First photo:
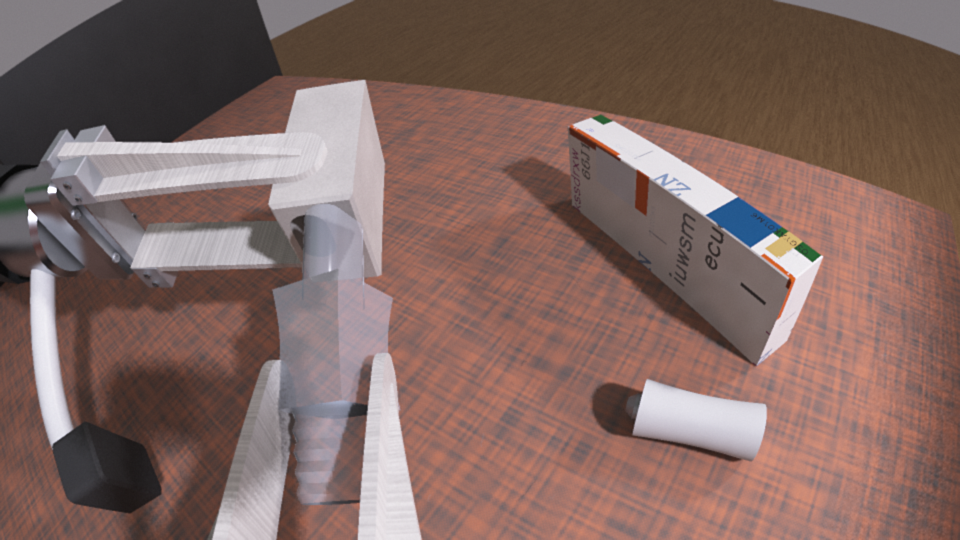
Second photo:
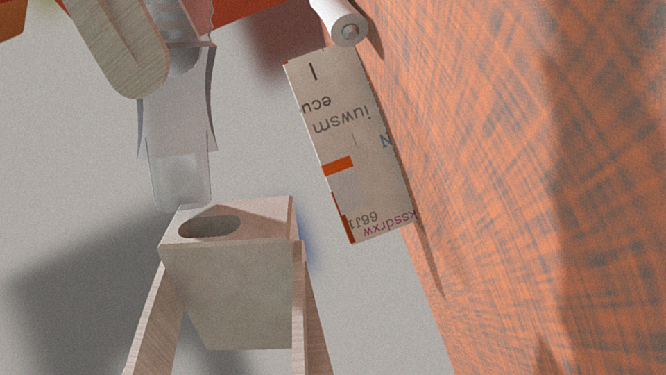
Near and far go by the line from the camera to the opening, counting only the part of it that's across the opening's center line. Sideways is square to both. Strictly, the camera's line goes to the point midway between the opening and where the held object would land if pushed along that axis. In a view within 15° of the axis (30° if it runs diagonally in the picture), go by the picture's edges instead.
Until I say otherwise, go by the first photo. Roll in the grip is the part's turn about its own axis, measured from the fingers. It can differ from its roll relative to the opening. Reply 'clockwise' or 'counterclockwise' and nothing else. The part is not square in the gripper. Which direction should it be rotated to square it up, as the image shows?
clockwise
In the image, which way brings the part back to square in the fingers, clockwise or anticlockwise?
clockwise
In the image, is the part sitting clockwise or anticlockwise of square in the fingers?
anticlockwise
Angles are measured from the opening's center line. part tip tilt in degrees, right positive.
-4.2
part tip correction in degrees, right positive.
4.2
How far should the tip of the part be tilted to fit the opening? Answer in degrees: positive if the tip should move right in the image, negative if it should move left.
+4.2°
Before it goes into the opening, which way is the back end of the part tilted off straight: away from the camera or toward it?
The back end is tilted 8.3° away from the camera.
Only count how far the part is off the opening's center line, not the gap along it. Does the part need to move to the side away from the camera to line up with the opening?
Yes
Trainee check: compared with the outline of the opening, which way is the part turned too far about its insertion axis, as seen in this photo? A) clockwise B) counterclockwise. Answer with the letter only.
B
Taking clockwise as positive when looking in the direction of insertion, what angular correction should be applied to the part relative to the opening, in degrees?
21.6°
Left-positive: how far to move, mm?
6.3 mm
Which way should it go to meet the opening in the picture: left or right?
Left
